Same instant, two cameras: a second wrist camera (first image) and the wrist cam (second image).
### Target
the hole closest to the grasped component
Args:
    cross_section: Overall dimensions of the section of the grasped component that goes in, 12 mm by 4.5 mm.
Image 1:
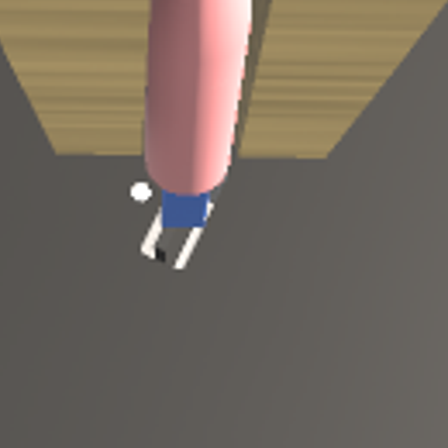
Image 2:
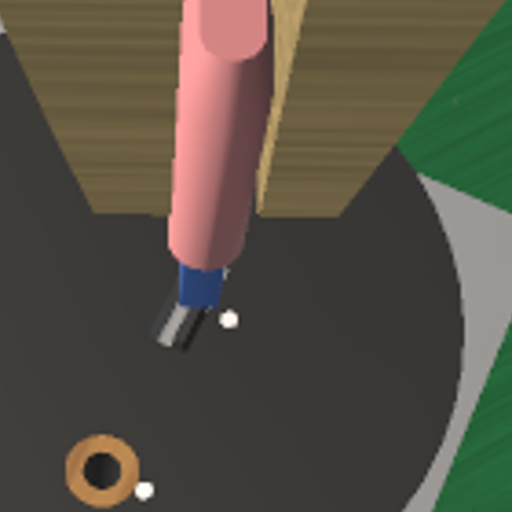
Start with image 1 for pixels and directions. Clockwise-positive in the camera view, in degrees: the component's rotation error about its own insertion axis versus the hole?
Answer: -24°

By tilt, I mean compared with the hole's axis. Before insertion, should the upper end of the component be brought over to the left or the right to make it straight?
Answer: left
